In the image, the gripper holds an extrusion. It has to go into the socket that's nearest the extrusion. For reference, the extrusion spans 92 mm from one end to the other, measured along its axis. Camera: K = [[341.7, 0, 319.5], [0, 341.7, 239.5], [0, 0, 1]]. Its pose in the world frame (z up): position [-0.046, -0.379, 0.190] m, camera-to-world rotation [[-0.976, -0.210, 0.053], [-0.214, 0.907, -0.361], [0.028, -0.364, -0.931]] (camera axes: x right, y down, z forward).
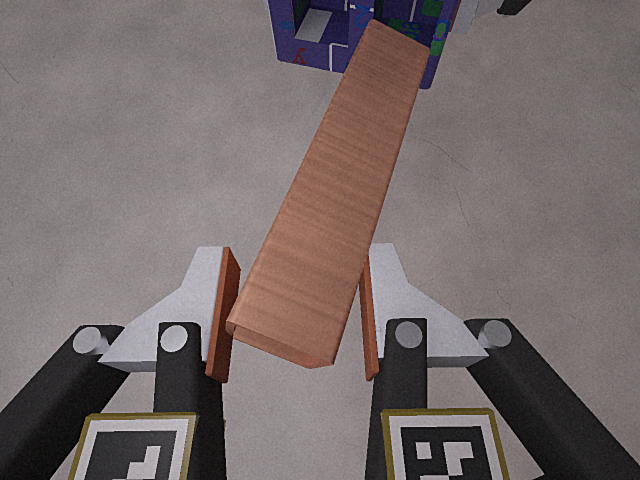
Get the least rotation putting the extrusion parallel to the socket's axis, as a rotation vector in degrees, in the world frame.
[-5, 0, 2]
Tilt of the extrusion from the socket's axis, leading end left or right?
Right
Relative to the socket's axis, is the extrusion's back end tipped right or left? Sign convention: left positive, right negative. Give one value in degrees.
2
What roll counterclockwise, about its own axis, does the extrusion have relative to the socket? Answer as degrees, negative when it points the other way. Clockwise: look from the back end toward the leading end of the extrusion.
-16
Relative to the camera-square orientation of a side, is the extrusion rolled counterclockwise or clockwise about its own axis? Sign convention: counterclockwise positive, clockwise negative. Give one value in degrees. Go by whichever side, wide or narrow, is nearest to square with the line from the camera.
-6
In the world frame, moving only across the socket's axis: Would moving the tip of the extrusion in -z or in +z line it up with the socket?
+z
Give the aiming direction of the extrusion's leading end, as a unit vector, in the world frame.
[-0.12, -0.99, -0.10]
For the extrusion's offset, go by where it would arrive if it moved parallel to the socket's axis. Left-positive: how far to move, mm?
-1.6 mm
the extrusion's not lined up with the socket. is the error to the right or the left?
to the left
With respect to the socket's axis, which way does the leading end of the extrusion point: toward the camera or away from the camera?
Away
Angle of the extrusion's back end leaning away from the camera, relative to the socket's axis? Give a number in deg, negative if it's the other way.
-5
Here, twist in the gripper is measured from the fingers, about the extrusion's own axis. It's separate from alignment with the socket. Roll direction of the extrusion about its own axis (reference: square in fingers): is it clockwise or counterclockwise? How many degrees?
Clockwise, 17°
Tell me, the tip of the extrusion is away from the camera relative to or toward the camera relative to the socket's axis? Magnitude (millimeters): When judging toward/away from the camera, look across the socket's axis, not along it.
Away, 1.6 mm
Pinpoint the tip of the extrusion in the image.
[386, 62]
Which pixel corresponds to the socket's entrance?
[402, 29]
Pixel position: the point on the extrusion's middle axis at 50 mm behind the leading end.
[338, 183]
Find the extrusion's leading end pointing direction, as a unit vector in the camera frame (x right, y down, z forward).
[0.32, -0.83, 0.45]
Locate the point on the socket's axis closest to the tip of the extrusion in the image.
[392, 59]
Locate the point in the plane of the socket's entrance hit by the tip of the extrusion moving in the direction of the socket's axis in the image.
[396, 32]
